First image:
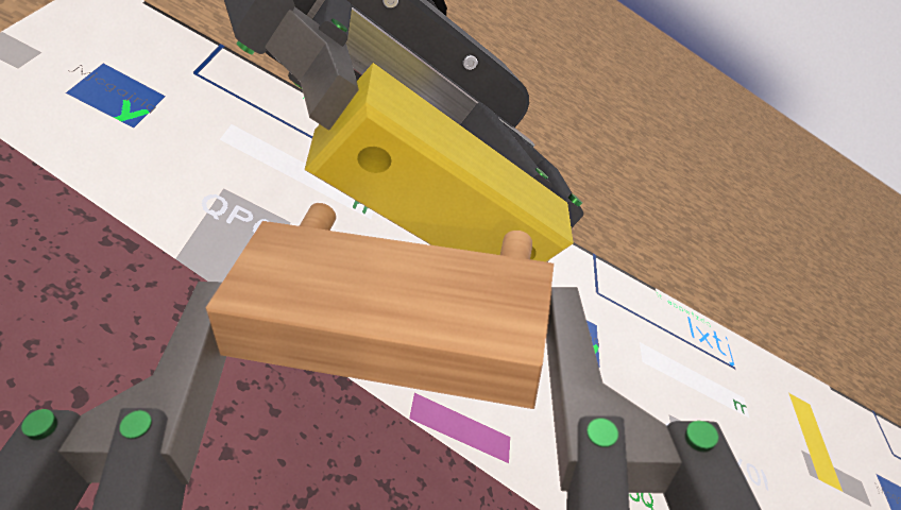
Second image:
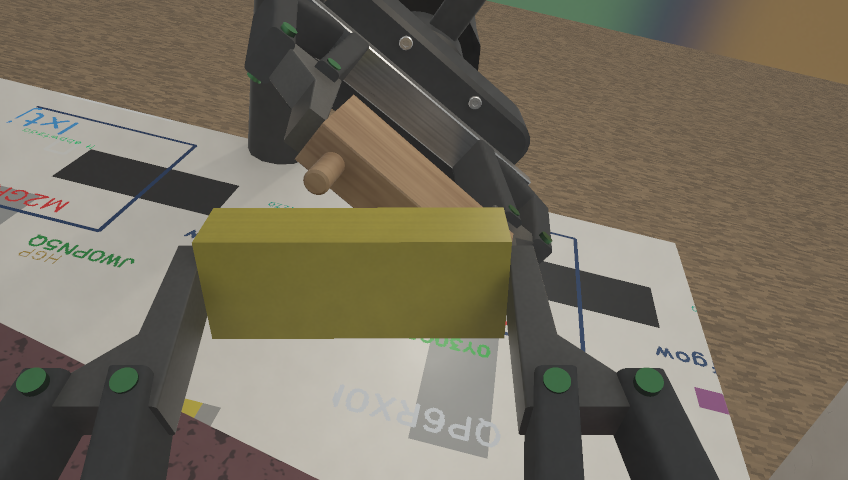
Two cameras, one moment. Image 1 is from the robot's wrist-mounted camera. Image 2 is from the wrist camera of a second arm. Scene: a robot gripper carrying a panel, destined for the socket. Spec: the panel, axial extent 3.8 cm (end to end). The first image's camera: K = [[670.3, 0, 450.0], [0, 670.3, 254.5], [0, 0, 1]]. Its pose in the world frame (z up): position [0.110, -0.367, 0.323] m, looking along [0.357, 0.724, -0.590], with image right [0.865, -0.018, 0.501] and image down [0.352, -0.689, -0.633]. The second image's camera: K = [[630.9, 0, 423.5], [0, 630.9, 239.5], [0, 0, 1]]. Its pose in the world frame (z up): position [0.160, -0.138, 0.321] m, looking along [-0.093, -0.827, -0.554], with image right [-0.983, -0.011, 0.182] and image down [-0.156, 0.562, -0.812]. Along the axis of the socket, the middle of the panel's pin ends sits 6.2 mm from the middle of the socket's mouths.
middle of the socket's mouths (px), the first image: [452, 209]
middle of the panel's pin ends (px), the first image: [419, 226]
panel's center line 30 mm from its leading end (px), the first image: [382, 326]
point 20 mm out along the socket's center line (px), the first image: [451, 277]
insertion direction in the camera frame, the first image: [0.02, -0.73, 0.68]
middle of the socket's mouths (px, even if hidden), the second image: [359, 243]
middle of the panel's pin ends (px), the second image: [389, 244]
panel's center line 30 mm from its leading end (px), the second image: [416, 192]
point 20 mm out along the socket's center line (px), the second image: [366, 202]
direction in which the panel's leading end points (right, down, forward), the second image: [-0.20, 0.46, -0.86]
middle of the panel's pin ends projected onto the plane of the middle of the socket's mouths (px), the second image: [387, 258]
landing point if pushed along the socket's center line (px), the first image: [420, 206]
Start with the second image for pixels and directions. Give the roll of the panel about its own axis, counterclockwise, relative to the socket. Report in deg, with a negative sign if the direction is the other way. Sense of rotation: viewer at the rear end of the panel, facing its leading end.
40
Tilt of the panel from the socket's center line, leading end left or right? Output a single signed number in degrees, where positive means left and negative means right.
12
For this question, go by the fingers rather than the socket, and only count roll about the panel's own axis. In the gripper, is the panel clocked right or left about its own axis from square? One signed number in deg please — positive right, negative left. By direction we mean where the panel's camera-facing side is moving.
-2
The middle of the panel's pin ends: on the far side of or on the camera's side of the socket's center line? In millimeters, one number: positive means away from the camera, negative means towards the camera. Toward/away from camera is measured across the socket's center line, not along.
3.0
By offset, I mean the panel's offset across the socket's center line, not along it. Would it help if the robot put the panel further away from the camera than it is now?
No
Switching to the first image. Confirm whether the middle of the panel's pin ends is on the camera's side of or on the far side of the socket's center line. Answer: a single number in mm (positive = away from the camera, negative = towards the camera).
-0.6
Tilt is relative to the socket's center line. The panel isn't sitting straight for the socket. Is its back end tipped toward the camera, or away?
Toward
